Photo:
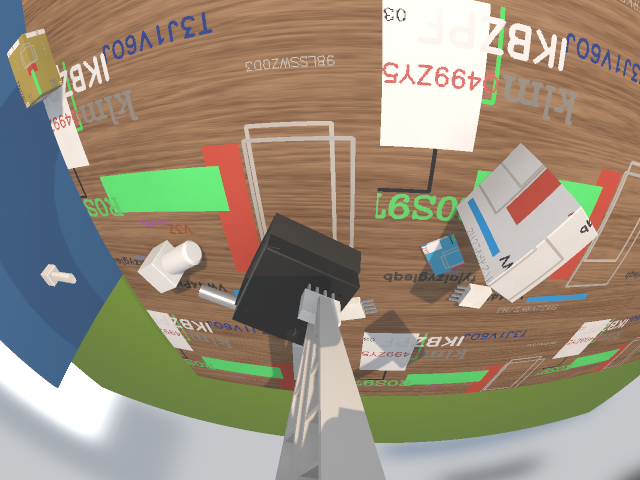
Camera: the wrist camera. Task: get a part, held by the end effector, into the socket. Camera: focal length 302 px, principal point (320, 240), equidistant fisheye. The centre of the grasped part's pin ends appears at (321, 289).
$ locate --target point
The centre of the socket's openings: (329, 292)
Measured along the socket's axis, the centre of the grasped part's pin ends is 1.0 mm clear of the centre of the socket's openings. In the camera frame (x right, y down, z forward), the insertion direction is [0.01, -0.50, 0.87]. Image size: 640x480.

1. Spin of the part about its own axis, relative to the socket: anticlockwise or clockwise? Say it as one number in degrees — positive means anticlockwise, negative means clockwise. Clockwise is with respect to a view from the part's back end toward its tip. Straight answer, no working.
4
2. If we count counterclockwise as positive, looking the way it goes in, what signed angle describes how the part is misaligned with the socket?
4°
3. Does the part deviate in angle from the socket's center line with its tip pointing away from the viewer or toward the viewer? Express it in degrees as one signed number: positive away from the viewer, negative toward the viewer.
9
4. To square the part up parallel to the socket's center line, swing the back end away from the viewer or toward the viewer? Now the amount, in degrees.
Away, 9°
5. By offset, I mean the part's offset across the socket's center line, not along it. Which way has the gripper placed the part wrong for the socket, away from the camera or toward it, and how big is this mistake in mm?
Toward the camera, 2.8 mm.
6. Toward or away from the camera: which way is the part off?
Toward the camera
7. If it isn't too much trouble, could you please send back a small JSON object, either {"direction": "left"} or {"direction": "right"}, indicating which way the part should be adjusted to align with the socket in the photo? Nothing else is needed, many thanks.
{"direction": "right"}
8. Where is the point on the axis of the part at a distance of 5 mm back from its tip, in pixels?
(321, 294)
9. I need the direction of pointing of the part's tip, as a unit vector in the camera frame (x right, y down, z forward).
[0.04, -0.36, 0.93]
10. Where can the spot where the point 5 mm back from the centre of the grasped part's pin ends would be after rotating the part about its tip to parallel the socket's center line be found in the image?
(321, 295)
